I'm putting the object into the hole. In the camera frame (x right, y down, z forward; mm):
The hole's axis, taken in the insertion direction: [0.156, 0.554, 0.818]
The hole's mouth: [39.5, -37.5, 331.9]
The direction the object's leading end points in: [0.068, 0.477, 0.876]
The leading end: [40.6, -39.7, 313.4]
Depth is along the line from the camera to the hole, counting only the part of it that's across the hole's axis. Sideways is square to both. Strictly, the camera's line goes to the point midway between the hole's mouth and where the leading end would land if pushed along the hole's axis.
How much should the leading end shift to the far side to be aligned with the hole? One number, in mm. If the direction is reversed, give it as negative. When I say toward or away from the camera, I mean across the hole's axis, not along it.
8.5
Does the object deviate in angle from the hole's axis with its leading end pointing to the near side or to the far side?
far side
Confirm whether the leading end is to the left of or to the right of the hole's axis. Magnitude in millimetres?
right, 3.8 mm
